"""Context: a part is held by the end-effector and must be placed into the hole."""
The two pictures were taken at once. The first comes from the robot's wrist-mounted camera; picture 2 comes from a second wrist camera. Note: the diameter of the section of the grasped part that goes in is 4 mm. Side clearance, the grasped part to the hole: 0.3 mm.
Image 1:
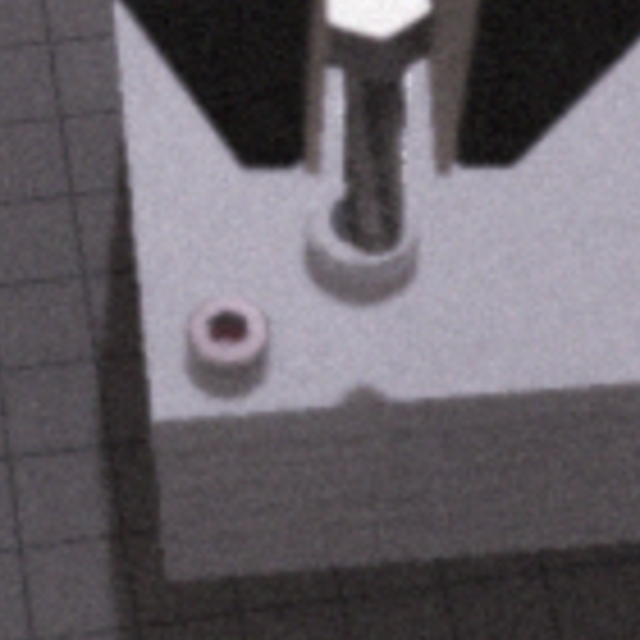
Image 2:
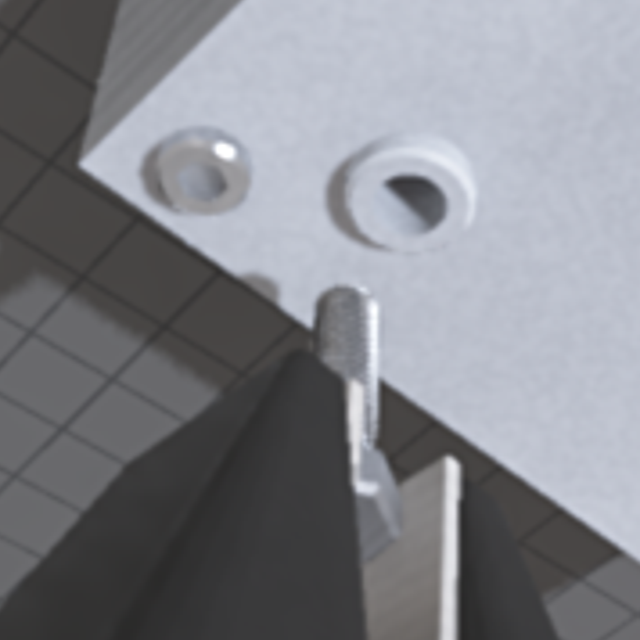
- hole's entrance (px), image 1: (362, 219)
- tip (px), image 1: (374, 233)
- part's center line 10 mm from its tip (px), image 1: (374, 123)
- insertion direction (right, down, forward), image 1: [-0.04, 0.36, 0.93]
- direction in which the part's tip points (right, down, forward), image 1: [0.03, 0.44, 0.90]
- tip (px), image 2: (347, 308)
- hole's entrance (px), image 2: (410, 205)
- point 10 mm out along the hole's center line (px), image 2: (404, 312)
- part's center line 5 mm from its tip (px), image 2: (344, 357)
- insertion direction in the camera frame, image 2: [0.00, -0.74, 0.67]
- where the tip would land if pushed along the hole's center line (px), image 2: (352, 250)
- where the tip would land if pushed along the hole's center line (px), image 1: (369, 282)
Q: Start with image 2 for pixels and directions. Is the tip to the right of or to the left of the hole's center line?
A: left
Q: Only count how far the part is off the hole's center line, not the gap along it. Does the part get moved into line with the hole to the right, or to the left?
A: right
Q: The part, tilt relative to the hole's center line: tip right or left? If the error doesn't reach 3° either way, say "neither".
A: neither
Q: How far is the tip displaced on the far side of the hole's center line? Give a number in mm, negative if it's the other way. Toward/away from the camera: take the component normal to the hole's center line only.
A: 3.9
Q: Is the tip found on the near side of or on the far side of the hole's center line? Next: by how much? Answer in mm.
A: 3.9 mm to the far side
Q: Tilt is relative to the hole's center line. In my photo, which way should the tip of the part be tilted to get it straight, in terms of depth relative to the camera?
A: Toward the camera
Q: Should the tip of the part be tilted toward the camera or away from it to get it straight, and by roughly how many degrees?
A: Toward the camera, 6°
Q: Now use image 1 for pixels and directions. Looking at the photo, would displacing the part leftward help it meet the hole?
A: Yes
